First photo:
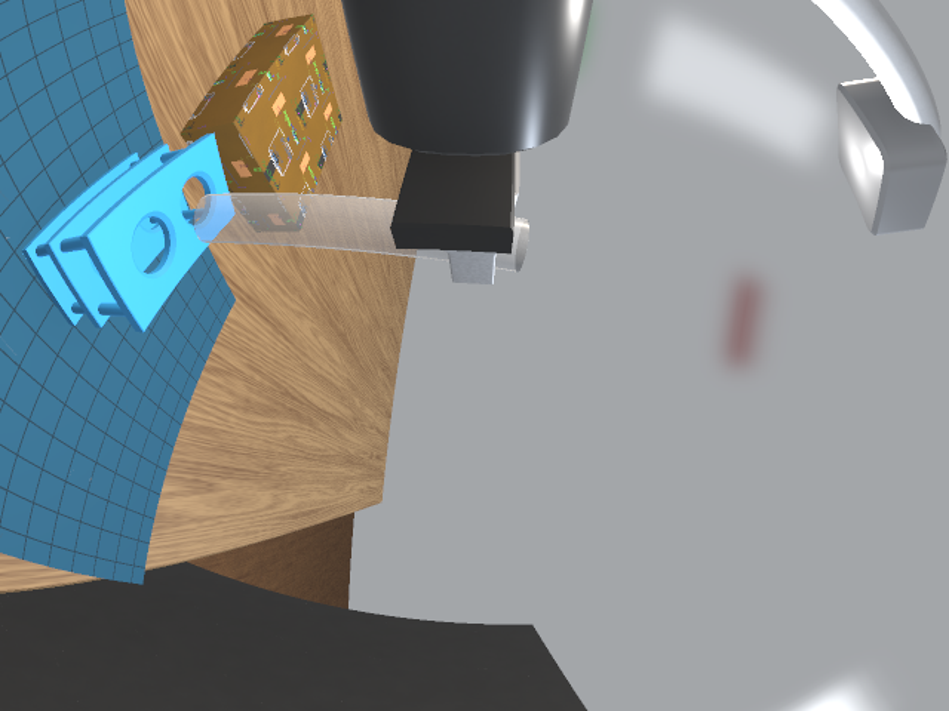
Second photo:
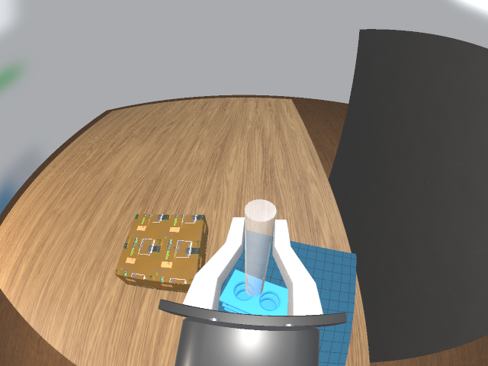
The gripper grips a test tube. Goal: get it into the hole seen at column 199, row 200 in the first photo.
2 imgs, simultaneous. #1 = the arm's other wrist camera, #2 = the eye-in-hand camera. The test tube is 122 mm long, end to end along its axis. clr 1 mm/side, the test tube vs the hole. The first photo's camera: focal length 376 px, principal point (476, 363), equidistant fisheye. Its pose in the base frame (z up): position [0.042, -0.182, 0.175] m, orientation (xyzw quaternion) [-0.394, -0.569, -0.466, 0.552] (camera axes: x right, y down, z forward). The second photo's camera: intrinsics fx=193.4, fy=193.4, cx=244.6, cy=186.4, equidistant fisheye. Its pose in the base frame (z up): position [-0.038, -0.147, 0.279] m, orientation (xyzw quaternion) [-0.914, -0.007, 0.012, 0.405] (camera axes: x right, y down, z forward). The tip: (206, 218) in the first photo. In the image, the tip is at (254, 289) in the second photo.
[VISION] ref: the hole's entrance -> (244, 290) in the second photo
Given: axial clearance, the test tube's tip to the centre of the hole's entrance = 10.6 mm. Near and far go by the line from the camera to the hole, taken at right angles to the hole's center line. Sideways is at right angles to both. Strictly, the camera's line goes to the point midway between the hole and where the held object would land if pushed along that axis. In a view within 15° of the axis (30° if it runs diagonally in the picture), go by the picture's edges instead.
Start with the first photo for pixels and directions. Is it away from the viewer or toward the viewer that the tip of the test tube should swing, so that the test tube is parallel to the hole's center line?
away
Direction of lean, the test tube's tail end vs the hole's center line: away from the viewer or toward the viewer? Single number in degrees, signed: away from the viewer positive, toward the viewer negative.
3
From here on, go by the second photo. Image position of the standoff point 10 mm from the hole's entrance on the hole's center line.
(244, 288)
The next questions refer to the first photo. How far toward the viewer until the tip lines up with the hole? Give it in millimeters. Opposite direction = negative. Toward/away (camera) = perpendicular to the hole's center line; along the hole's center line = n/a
-7.8
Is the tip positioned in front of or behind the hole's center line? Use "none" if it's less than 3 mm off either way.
in front
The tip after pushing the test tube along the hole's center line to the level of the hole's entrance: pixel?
(187, 220)
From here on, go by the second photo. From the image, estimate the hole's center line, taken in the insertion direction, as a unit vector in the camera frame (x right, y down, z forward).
[0.02, 0.74, 0.67]
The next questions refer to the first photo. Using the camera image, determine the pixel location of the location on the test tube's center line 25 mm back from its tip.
(258, 218)
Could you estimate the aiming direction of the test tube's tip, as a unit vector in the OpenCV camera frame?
[-0.99, -0.12, -0.12]
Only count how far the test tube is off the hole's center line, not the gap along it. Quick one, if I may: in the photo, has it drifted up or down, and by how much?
Down, 7.8 mm
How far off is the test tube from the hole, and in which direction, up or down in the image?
7.8 mm down
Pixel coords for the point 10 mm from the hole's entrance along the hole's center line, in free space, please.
(216, 198)
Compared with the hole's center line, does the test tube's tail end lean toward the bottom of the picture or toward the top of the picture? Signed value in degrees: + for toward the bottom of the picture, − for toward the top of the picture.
3
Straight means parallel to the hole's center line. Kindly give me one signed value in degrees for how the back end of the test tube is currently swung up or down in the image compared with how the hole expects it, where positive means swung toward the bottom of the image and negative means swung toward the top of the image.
+3°
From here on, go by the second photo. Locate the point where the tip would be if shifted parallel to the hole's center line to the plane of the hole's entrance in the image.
(253, 291)
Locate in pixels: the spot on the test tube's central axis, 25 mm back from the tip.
(255, 279)
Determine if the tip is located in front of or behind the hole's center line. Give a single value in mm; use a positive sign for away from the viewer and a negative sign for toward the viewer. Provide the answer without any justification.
-1.3
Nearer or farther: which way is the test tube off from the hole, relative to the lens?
Nearer
